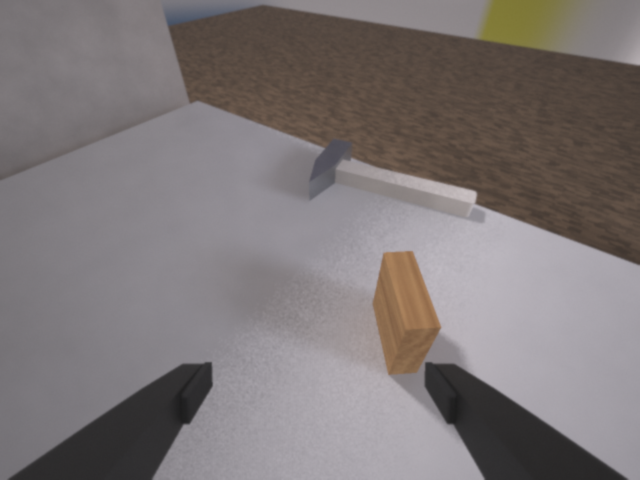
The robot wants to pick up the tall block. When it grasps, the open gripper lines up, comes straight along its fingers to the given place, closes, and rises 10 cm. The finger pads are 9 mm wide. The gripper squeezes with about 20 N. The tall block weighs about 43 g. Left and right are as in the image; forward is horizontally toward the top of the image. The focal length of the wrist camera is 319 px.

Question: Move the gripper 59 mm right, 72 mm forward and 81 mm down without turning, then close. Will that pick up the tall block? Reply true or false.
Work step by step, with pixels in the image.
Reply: Open fingertips: [354, 313] and [458, 313]
Their height above the table: 33 mm
Way in: clear.
The fingers overlap it by 39 mm from their tips.
Width at the pads: 20 mm
Once gripped, the pads press on it head-on.
Weight: about 43 g
Center of mass: [400, 313]
The pads can hold that.
Answer: true
